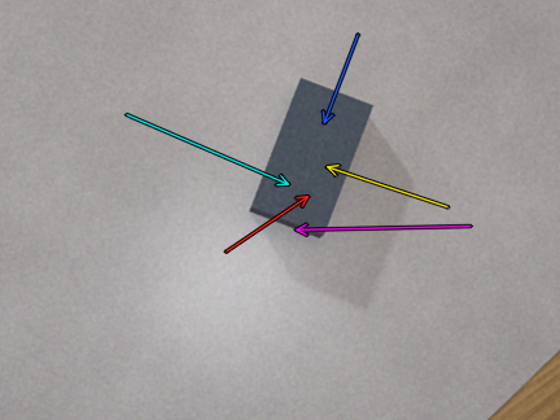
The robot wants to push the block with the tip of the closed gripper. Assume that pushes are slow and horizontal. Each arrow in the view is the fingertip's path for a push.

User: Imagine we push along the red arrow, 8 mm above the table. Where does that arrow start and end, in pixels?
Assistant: From (226, 251) to (307, 196)

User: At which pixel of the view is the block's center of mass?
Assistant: (310, 159)

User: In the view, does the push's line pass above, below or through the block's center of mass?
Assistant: Below it

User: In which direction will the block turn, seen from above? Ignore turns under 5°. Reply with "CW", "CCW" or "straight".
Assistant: CCW
